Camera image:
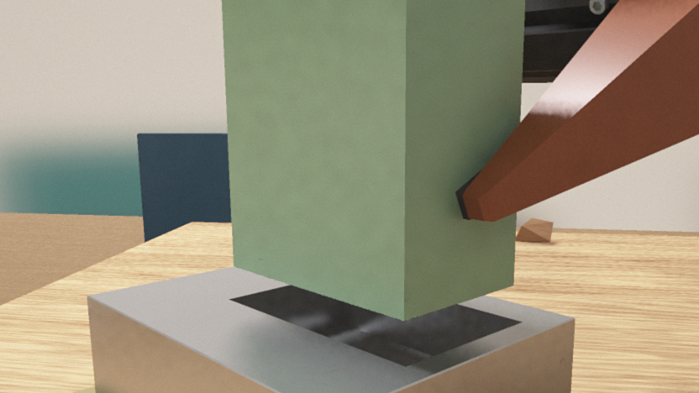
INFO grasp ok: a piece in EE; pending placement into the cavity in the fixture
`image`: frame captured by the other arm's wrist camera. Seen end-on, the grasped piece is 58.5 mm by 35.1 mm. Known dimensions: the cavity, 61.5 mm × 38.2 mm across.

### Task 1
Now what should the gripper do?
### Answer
It's lined up and straight, so push it straight in.
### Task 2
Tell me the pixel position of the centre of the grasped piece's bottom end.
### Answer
[365, 276]
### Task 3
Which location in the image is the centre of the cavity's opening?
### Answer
[367, 310]
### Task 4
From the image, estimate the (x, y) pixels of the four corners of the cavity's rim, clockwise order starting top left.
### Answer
[228, 299], [342, 272], [523, 322], [405, 366]
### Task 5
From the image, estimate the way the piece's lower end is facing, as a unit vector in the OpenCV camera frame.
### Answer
[0.01, 0.98, 0.21]
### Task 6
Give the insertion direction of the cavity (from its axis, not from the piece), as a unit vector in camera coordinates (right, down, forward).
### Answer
[0.01, 0.98, 0.21]
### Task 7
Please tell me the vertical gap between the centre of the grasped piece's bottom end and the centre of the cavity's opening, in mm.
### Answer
8.5 mm
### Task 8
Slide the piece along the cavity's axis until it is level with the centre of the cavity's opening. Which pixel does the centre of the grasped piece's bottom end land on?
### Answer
[365, 310]
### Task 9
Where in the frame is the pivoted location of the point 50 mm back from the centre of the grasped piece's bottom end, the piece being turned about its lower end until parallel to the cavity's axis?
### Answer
[364, 56]
